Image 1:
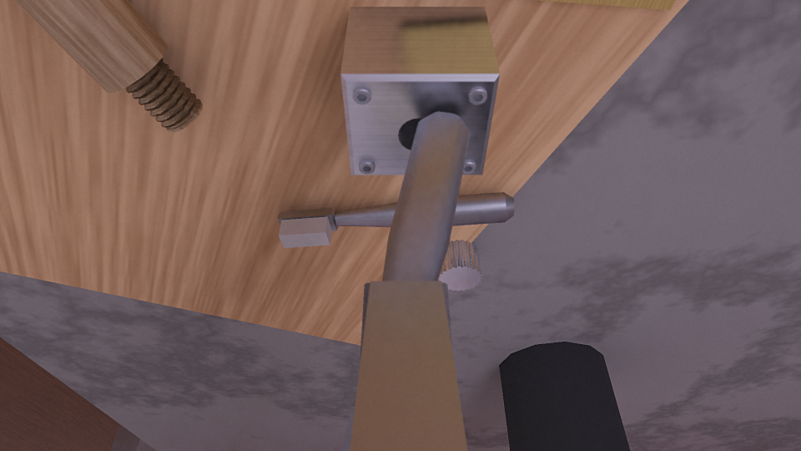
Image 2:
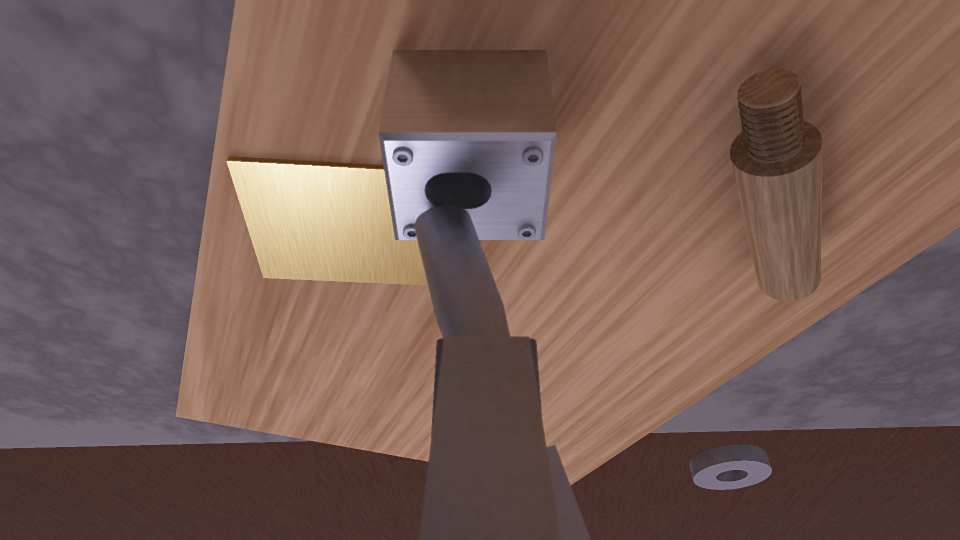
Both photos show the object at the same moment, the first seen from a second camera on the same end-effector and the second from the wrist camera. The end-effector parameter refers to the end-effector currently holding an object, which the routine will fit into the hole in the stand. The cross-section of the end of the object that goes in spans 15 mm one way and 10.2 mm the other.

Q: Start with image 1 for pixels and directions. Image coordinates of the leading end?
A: [446, 120]
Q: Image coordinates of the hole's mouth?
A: [427, 135]
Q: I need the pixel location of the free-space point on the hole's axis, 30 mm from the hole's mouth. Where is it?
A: [431, 210]
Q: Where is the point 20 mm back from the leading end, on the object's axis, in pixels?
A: [433, 177]
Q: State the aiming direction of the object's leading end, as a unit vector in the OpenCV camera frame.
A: [0.22, -0.85, 0.48]
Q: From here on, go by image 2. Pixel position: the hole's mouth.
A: [458, 191]
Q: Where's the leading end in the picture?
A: [440, 215]
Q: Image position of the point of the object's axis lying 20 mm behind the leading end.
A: [454, 260]
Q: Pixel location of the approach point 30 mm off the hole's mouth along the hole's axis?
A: [454, 281]
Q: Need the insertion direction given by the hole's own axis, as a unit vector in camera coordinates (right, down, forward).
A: [0.00, -0.76, 0.65]
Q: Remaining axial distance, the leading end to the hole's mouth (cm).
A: 0.18 cm
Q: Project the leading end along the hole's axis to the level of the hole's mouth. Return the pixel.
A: [440, 211]
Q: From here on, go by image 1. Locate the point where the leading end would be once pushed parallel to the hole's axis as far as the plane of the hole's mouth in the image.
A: [445, 116]
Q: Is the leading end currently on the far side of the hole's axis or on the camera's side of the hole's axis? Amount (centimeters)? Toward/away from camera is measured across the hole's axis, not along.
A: 0.64 cm to the camera's side
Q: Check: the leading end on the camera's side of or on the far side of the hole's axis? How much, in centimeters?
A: 0.64 cm to the camera's side
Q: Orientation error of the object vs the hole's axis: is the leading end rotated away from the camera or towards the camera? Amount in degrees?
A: 10° towards
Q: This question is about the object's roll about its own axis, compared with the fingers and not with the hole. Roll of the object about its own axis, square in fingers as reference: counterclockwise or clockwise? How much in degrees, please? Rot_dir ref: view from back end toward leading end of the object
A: 1° clockwise
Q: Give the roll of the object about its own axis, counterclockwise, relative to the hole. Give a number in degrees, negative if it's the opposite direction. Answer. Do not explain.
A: 0
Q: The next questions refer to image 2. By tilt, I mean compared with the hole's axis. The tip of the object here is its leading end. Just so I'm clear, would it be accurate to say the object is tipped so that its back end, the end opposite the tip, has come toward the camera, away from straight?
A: Yes
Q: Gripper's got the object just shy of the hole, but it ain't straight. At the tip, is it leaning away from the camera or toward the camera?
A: Away
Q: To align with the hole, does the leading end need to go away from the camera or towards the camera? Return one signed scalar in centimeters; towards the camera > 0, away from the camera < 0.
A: +0.74
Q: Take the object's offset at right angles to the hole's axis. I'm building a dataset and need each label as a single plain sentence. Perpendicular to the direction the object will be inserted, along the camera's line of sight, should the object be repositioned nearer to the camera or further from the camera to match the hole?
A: It should be repositioned nearer to the camera.
